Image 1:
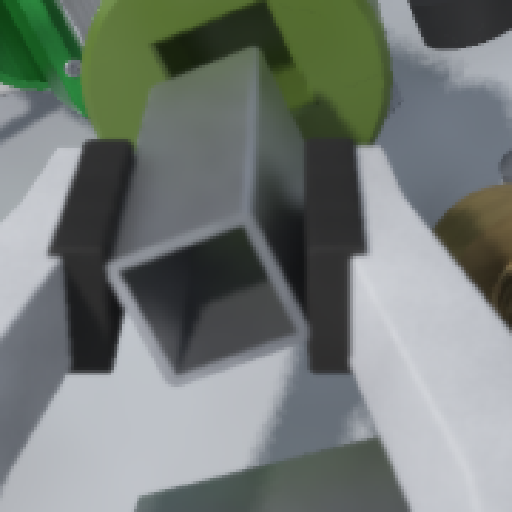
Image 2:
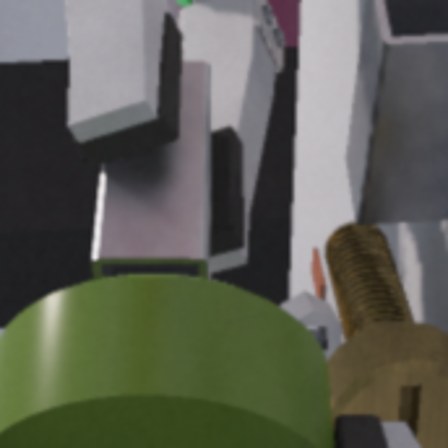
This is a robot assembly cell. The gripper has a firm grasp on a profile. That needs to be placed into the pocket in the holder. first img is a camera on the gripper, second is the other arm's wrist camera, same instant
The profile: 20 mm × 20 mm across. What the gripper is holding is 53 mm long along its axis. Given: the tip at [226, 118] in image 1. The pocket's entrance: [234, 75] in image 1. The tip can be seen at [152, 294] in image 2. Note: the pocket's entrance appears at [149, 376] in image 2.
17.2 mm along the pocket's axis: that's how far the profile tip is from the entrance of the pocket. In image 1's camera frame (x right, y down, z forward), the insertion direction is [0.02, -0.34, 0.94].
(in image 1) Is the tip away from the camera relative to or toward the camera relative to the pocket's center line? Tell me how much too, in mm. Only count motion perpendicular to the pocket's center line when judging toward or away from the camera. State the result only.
away, 0.1 mm
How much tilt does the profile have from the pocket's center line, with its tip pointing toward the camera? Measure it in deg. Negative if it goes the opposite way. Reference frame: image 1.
0
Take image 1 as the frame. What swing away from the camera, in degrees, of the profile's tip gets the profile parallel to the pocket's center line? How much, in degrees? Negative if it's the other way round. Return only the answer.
0
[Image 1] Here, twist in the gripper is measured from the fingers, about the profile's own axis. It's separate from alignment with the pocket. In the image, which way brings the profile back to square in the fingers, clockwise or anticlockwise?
clockwise
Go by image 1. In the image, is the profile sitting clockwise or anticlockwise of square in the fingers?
anticlockwise
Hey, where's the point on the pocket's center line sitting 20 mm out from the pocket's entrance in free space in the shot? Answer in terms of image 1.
[230, 125]
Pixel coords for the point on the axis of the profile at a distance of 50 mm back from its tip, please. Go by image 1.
[209, 290]
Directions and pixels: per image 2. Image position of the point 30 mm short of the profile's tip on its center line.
[158, 175]
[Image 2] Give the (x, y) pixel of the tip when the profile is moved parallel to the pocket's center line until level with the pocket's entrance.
[147, 374]
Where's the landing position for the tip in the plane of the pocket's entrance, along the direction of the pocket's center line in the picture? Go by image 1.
[231, 76]
